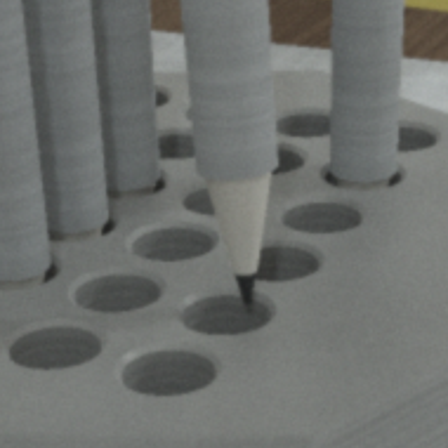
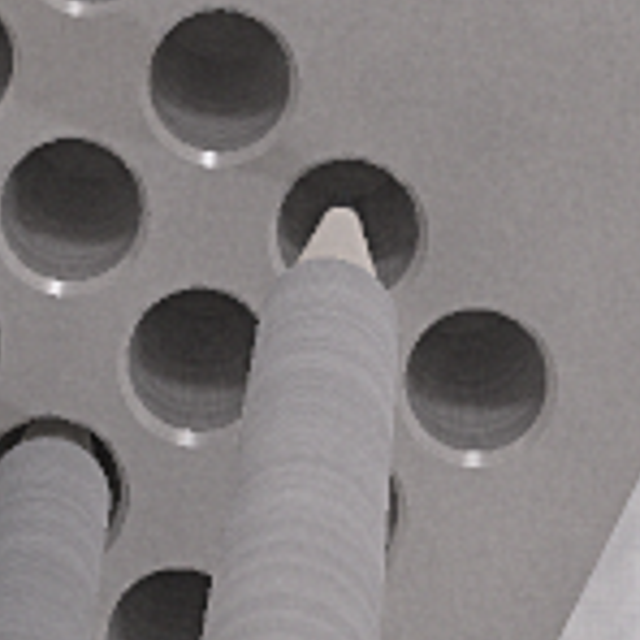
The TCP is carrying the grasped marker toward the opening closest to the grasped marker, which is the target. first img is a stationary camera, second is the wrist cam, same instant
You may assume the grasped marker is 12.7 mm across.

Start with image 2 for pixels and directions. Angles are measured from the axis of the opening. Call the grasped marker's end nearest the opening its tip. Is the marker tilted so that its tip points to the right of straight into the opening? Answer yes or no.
yes
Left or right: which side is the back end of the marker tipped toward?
Left
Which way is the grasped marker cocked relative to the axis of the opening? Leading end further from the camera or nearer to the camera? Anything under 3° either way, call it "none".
none
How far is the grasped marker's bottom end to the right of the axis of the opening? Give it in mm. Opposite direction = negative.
0
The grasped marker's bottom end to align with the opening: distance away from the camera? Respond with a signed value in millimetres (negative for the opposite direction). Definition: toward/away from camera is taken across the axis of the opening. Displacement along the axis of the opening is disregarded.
4
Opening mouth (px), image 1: (225, 310)
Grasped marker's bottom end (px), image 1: (247, 303)
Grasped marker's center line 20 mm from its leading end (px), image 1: (238, 183)
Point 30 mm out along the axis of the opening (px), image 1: (219, 129)
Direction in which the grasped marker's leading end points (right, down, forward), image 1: [0.08, 0.82, 0.56]
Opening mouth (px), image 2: (347, 235)
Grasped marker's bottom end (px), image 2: (344, 196)
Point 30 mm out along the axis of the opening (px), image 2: (357, 418)
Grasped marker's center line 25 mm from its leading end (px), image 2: (327, 343)
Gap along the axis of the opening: 0 mm
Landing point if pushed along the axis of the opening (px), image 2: (344, 195)
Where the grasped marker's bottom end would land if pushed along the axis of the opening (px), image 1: (247, 304)
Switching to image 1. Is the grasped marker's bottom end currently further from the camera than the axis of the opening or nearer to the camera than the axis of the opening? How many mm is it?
2 mm further
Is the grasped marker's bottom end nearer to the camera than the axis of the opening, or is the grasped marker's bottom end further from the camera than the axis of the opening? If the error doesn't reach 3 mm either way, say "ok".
ok
